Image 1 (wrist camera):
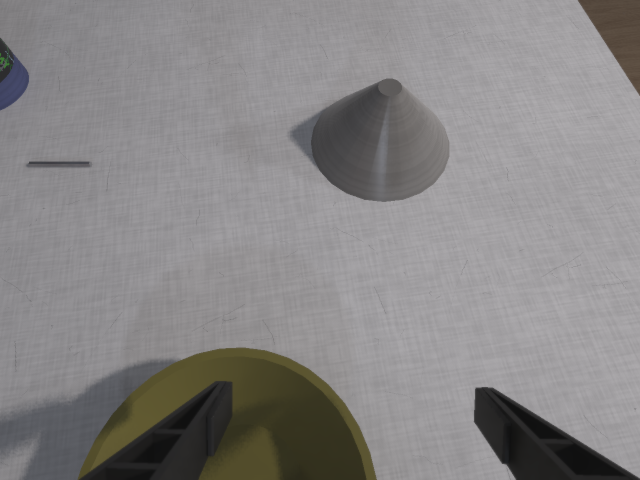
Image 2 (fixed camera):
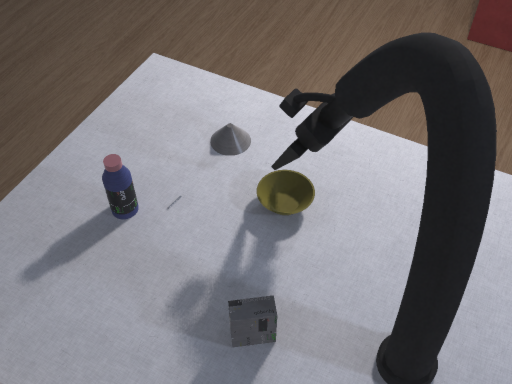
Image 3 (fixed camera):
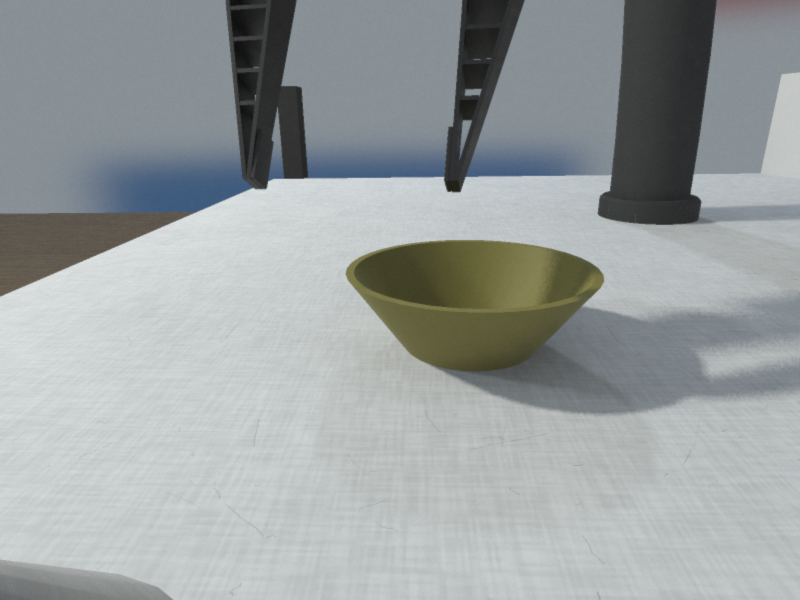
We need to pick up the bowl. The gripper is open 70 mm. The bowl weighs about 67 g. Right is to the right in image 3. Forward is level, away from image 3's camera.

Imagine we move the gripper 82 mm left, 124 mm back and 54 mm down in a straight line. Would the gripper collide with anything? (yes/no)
yes
